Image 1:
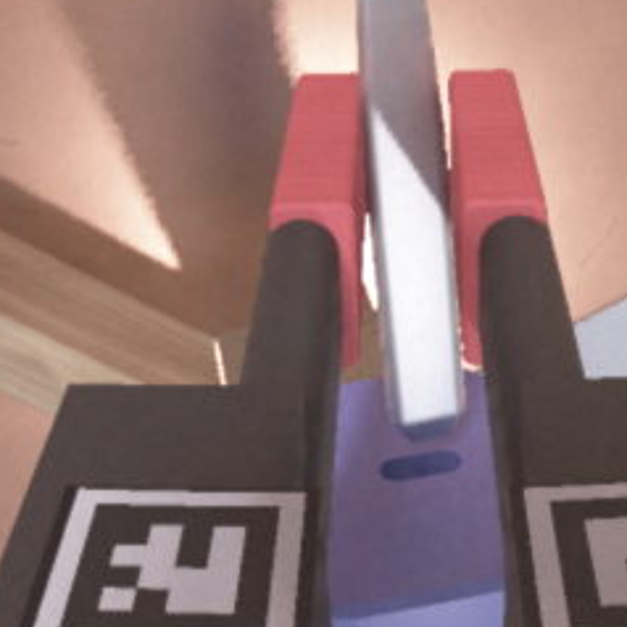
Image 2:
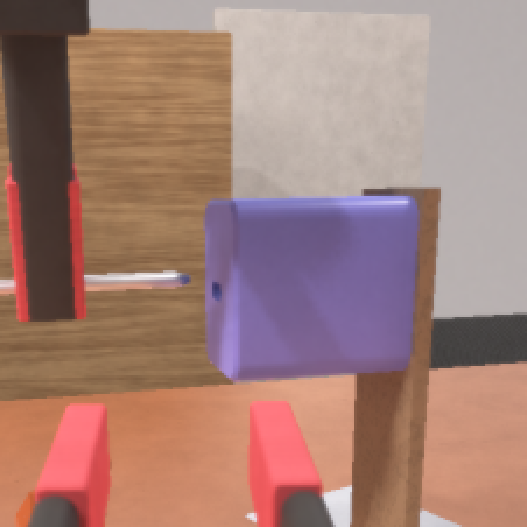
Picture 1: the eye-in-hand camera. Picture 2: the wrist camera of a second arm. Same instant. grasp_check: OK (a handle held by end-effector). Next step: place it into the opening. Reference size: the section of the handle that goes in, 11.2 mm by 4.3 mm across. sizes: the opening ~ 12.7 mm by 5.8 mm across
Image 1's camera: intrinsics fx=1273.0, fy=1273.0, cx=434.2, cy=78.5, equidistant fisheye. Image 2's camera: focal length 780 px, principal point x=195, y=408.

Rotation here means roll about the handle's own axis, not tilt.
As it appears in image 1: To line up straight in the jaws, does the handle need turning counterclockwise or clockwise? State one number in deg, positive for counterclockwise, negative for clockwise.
-13
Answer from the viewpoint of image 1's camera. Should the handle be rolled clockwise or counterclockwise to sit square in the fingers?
Clockwise
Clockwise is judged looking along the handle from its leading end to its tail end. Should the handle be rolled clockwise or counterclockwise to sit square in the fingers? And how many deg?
Counterclockwise, 13°
